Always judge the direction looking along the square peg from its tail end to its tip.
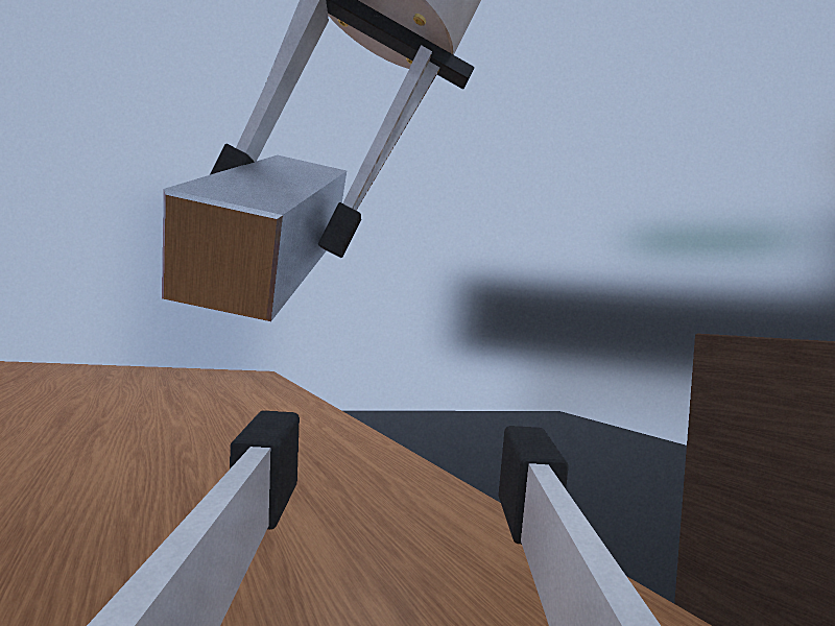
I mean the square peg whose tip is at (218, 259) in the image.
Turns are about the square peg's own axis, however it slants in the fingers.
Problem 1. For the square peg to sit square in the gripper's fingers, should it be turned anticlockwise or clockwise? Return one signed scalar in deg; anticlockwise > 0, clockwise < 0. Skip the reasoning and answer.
15
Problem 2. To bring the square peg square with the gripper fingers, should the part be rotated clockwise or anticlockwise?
Anticlockwise
